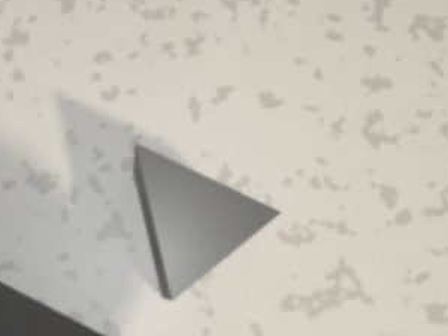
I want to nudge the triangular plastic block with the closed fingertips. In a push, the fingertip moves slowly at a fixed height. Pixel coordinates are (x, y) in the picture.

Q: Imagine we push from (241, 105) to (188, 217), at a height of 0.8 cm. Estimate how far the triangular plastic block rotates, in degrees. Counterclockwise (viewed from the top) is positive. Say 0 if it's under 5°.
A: 0
